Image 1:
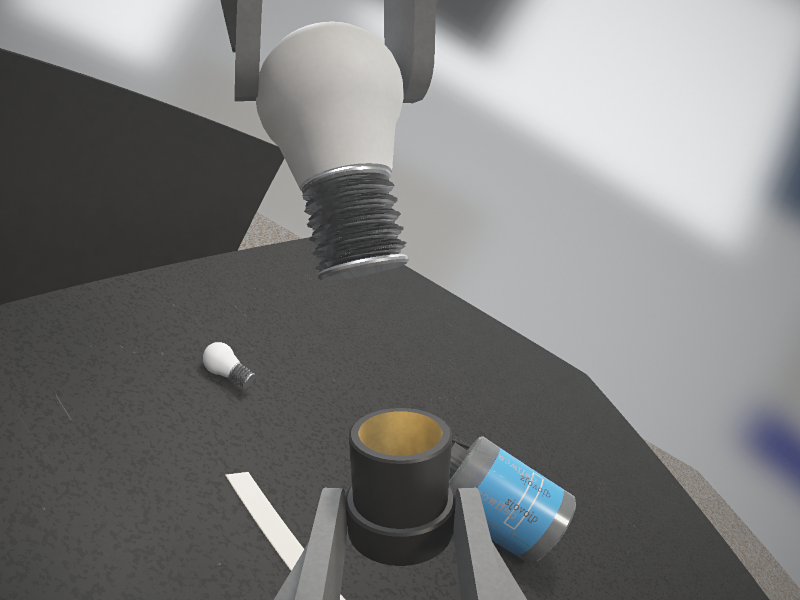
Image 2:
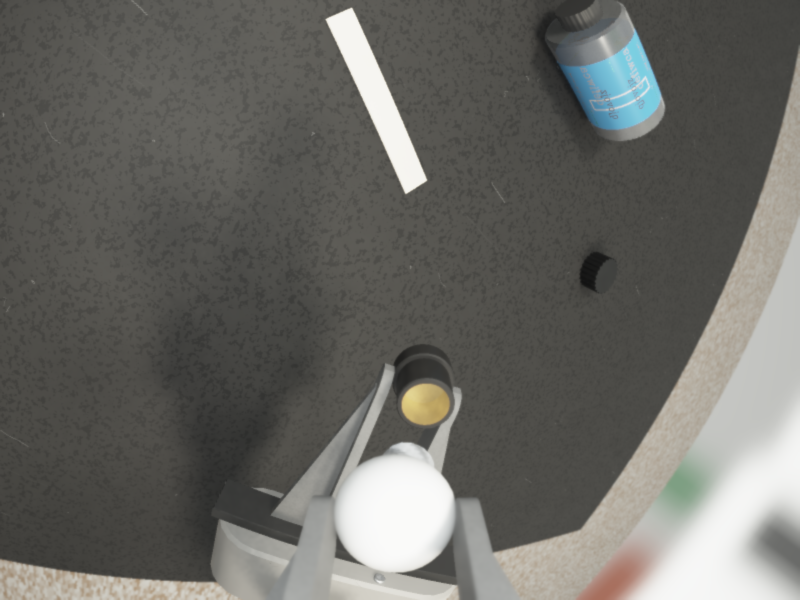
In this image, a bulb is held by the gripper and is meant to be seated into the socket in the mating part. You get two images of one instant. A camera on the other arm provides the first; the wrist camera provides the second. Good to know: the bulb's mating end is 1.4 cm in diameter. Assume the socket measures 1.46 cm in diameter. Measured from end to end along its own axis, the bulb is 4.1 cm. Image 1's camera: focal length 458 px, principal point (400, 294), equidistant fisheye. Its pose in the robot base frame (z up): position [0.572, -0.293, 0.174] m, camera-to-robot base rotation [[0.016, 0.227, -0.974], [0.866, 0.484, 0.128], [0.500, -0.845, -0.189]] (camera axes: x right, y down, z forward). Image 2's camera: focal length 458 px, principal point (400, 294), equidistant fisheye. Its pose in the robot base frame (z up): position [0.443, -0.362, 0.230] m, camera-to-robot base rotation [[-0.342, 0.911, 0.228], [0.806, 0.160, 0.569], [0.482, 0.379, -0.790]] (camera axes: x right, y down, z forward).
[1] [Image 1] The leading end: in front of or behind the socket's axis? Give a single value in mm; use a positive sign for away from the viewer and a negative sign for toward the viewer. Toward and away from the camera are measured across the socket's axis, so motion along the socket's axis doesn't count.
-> -3.5
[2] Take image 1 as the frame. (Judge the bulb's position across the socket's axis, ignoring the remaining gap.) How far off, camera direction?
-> 3.5 mm too close to the camera.
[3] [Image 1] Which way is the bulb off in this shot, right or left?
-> It's off to the left.
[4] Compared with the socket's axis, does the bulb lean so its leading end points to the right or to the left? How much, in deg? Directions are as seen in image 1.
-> right, 11°
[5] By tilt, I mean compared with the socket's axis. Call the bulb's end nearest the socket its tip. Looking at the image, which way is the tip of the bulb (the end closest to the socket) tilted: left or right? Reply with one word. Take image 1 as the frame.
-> right
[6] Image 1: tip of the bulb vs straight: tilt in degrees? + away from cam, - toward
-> -17°
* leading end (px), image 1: (364, 271)
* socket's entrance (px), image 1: (400, 431)
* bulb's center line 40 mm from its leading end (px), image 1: (319, 38)
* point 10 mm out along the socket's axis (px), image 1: (400, 380)
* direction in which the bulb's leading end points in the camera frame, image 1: [0.20, 0.98, -0.02]
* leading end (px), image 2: (406, 467)
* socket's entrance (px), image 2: (425, 404)
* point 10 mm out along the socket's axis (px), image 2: (427, 422)
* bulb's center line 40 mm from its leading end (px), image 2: (388, 538)
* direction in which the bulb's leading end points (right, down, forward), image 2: [0.09, 0.06, 0.99]
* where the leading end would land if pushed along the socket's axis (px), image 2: (405, 409)
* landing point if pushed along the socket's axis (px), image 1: (369, 443)
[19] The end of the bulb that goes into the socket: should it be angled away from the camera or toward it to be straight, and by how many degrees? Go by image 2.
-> Toward the camera, 20°
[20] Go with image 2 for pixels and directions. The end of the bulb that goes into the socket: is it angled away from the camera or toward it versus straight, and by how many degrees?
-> Away from the camera, 20°
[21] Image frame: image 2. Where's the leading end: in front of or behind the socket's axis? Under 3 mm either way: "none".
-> none
